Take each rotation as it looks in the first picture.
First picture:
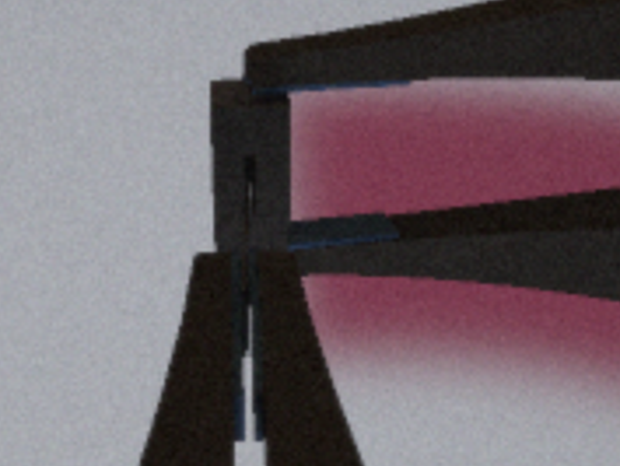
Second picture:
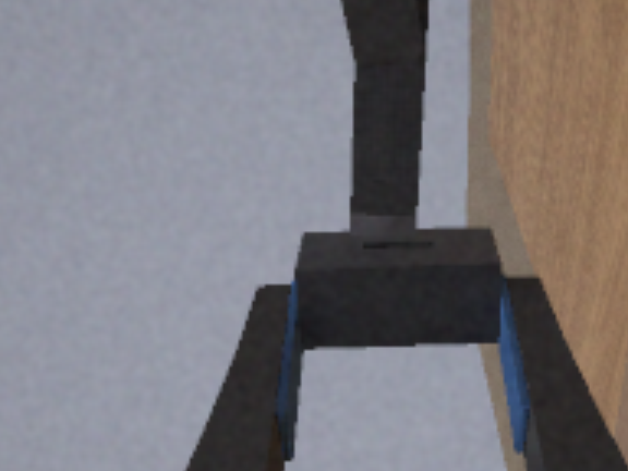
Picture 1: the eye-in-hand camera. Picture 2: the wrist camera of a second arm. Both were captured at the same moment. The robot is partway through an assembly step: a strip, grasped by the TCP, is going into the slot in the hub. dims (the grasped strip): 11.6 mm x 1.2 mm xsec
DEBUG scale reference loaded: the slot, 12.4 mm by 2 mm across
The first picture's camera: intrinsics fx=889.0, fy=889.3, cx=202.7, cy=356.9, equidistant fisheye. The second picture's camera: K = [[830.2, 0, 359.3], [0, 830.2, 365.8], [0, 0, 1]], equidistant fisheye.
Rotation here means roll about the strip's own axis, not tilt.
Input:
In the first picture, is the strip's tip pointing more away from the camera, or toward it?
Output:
Away
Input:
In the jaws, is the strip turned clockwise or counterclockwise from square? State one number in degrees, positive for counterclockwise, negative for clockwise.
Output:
-0.1
